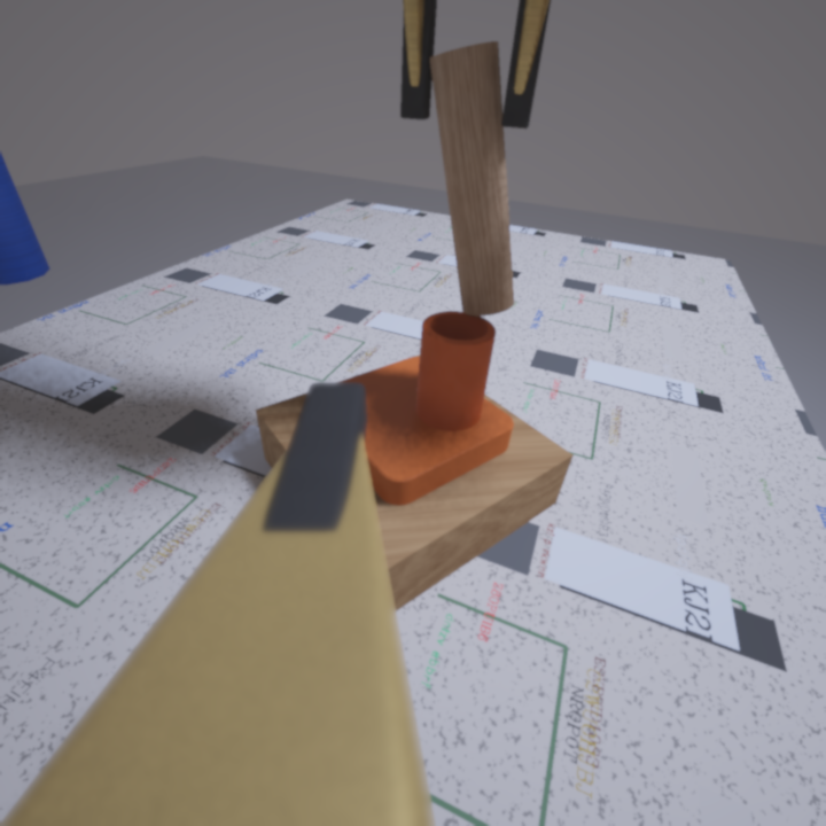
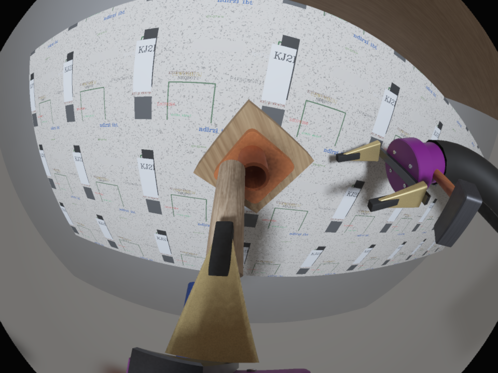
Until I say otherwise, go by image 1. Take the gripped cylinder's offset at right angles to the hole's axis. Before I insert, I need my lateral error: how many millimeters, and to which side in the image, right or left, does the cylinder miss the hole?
10.6 mm, right

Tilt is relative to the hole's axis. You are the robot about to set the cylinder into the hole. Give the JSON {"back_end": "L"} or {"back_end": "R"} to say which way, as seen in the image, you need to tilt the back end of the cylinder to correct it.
{"back_end": "R"}

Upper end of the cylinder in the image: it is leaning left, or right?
left

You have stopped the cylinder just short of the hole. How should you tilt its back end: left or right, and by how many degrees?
Right, 14°

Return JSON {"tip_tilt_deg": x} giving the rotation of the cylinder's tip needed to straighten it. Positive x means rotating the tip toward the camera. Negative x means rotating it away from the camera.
{"tip_tilt_deg": -2}

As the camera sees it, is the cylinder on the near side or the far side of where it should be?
the far side
